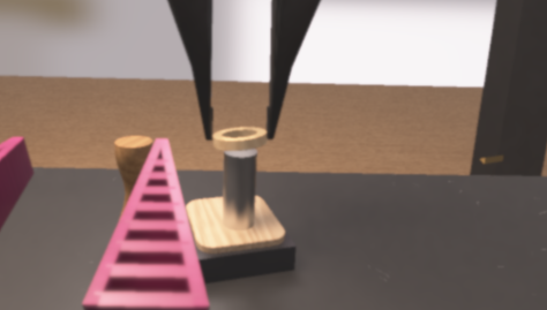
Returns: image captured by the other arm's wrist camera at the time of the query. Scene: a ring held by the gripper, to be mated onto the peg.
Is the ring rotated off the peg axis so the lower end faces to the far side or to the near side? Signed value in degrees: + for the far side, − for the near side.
-4

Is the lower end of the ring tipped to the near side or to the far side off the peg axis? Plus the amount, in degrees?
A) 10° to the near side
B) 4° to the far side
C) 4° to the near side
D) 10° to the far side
C

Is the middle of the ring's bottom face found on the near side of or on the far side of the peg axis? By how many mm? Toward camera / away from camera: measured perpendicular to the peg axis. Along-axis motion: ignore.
Can't tell exactly from this view: probably between 8.0 mm to the near side and 3.0 mm to the far side. A closer look or another angle would help.

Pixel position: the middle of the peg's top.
(240, 151)

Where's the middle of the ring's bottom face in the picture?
(240, 143)

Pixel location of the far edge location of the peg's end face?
(240, 145)

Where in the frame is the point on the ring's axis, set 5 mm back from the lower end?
(239, 136)

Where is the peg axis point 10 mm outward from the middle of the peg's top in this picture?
(240, 137)

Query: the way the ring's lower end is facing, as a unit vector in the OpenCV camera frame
[0.08, 0.99, 0.14]

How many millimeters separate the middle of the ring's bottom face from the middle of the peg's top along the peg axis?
5.5 mm

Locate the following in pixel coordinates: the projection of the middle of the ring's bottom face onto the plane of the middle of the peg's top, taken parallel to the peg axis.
(240, 151)

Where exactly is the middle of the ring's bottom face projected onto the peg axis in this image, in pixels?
(240, 143)
